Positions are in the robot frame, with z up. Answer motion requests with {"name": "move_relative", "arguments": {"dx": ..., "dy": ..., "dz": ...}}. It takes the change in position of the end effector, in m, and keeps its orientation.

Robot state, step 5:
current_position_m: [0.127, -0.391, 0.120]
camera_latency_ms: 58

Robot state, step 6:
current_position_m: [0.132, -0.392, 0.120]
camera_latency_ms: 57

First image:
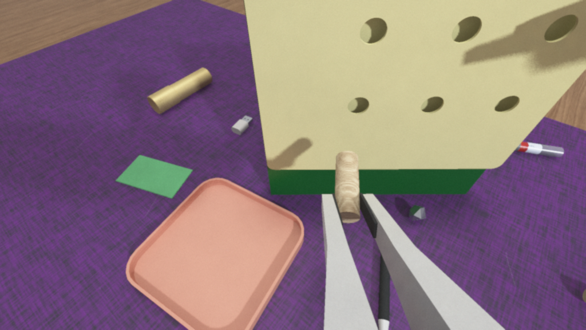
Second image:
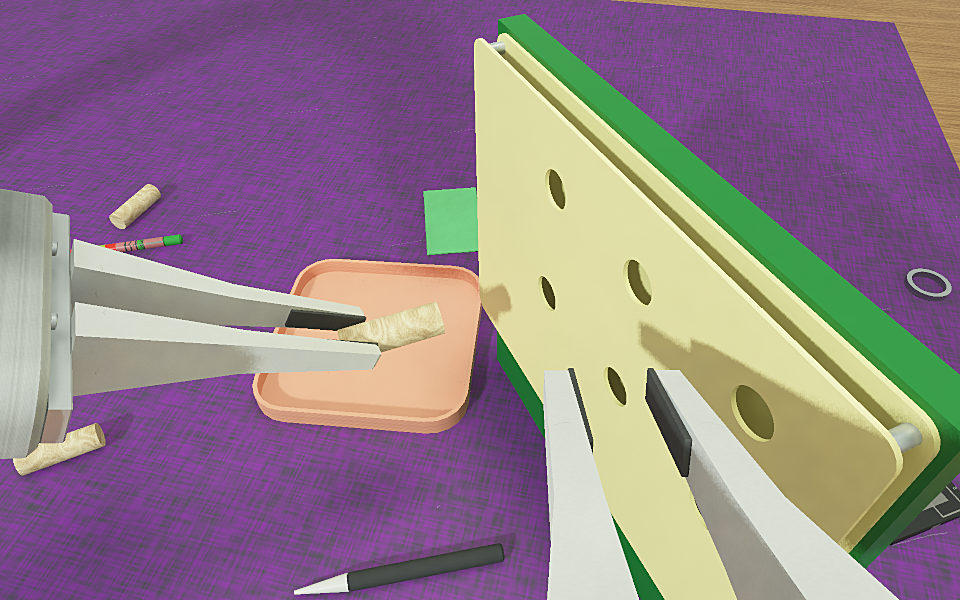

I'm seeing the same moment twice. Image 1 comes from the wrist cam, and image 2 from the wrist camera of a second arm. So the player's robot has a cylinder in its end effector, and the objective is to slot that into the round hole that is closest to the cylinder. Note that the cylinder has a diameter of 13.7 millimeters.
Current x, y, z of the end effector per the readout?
[0.132, -0.392, 0.120]
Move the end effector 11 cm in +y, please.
{"name": "move_relative", "arguments": {"dx": 0.000, "dy": 0.110, "dz": 0.000}}
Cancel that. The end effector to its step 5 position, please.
{"name": "move_relative", "arguments": {"dx": -0.005, "dy": 0.001, "dz": 0.000}}
